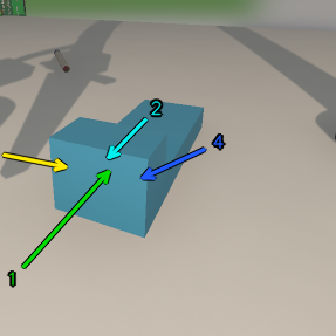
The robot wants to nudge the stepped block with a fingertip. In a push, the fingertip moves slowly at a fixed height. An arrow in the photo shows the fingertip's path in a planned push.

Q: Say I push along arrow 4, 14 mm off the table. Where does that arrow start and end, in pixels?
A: From [204, 149] to [143, 177]

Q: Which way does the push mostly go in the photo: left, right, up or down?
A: left

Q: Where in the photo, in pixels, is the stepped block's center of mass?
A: [138, 148]

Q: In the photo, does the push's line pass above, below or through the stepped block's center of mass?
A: Below it

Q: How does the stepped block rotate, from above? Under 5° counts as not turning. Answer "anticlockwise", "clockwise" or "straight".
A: clockwise
